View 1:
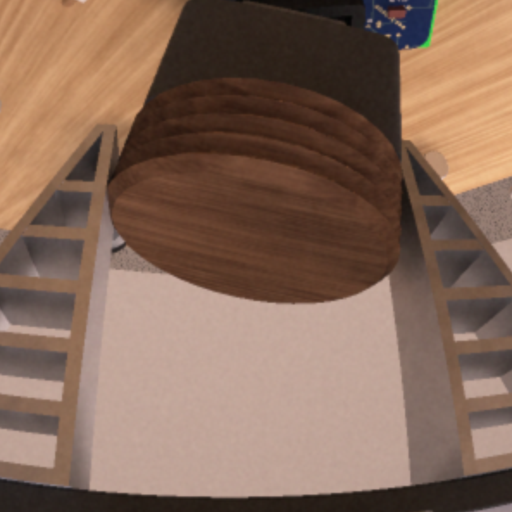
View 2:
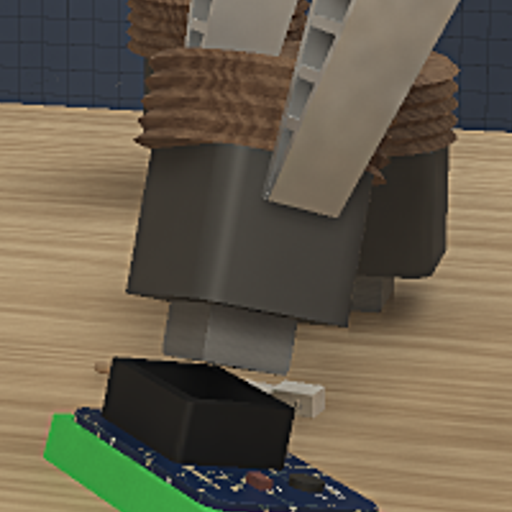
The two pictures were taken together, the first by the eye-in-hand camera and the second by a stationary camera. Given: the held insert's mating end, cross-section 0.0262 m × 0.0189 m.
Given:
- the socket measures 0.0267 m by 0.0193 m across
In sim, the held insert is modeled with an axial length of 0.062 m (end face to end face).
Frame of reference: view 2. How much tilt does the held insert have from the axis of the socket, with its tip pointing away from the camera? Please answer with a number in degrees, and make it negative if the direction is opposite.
-12
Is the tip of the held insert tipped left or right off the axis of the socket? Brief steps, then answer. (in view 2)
Tip at (223,365)
50 mm back along its center line: (264,128)
If it were straight, that would be at (271,130)
The difference has a component of 6.9 px left
At about 4.87 px/mm, that's 6.9 / 4.87 = 1.4 mm
Its back end leans asin(1.4 / 50) = 2° that way, so its tip points right
Final answer: right
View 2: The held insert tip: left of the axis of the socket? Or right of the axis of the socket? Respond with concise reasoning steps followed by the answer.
Tip at (223,365), socket at (202,382)
Gap along the axis ≈ 3.1 mm
Pushed straight in, it lands at (220,379)
Its miss has a component of 16.6 px right
Scale that way ≈ 4.88 px/mm
Offset = 16.6 / 4.88 = 3.4 mm
Final answer: right
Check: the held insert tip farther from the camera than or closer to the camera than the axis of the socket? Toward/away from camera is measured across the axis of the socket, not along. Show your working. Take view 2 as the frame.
View 2: tip at (223,365), socket at (202,382)
View 1: tip at (288,37), socket at (302,44)
Let g be the gap along the axis, d the offset away from view 2's camera, and s the offset to the right in view 2
s ≈ 3.4 mm
In view 2 it looks 4.4 mm out along the axis: 0.98 g + 0.2 d = 4.4
In view 1 it looks -3.4 mm across the axis (right is positive): -0.81 d + 0.59 s = -3.4
Solving: g = 3.1 mm, d = 6.7 mm
Final answer: farther
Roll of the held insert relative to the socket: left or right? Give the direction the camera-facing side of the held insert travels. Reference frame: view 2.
left
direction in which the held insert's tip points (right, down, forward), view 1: [0.23, -0.78, 0.58]
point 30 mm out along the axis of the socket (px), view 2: (231,241)
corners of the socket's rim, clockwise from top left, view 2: (131,361), (210,368), (275,404), (194,398)
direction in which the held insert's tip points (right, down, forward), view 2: [-0.18, 0.98, -0.07]
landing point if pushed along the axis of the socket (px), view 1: (287,29)
